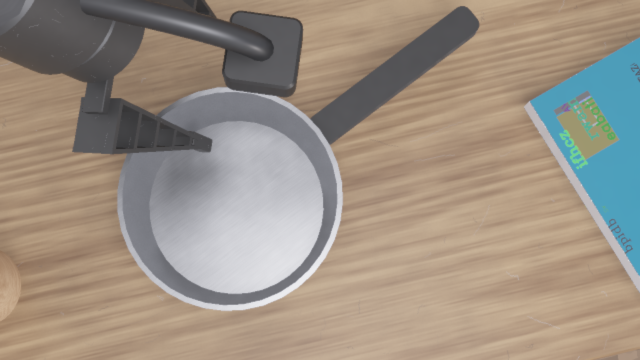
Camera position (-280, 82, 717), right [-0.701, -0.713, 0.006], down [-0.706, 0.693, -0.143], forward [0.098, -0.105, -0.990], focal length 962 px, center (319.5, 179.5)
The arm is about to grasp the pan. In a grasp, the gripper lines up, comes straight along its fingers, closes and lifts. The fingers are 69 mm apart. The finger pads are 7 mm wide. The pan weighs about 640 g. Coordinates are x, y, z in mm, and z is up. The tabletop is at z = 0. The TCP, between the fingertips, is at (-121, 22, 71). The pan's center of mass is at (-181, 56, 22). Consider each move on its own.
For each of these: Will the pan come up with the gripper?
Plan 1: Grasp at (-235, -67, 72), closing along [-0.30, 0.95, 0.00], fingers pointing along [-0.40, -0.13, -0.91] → No
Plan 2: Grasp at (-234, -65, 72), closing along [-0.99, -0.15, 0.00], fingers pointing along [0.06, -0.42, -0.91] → No
